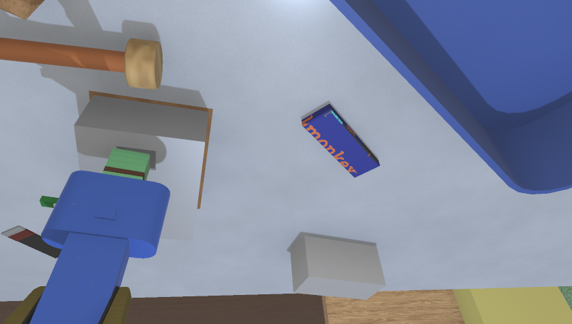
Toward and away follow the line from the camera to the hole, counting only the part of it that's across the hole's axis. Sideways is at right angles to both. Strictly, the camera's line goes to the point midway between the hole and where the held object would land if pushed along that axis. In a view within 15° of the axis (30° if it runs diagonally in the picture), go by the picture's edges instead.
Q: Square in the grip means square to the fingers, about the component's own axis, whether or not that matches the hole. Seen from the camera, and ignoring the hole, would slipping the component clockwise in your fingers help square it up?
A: No
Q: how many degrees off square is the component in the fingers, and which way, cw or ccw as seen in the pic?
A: 12° cw
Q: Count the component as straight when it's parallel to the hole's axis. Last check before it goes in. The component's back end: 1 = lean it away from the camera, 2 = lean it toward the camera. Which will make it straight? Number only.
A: 2
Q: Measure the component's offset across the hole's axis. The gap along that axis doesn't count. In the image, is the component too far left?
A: Yes
